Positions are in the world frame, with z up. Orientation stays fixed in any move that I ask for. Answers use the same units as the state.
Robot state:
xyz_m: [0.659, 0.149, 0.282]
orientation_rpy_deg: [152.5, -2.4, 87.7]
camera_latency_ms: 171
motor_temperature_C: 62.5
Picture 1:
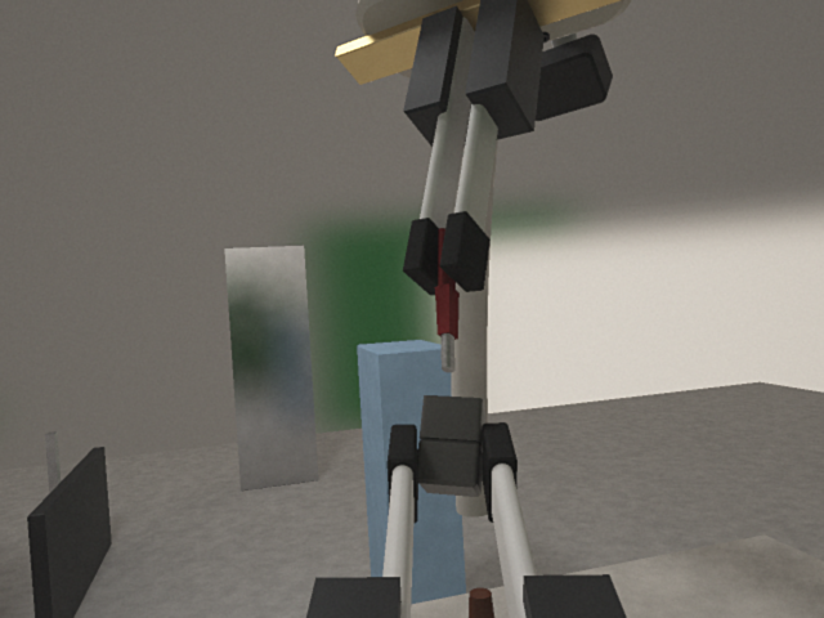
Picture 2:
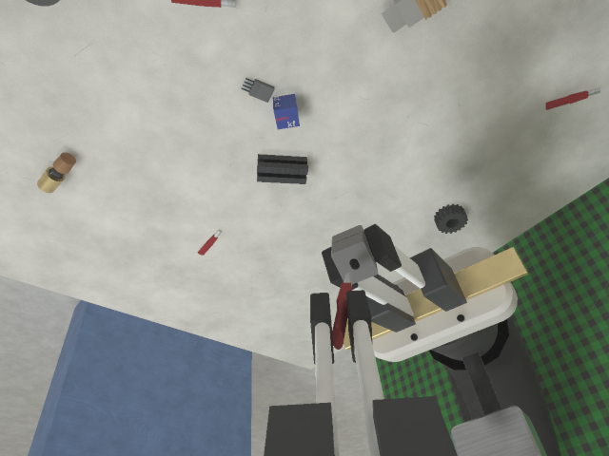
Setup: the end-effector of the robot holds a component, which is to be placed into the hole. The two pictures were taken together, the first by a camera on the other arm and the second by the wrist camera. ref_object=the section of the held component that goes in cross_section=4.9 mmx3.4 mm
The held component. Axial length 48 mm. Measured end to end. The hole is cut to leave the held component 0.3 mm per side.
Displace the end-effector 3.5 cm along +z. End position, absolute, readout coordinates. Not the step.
[0.659, 0.149, 0.317]
